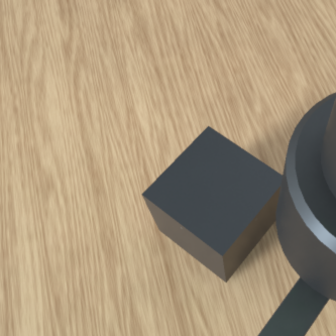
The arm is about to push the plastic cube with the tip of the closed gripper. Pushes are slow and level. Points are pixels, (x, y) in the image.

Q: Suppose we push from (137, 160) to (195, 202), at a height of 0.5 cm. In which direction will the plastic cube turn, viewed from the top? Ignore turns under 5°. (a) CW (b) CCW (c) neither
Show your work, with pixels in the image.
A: In the image, it goes mostly right.
The center of mass is at (217, 206). Projected to the push's height, it's at (219, 220).
The push's line passes through the center of mass.
Pushing right, through the center of mass, slides it with almost no turn.
Answer: c
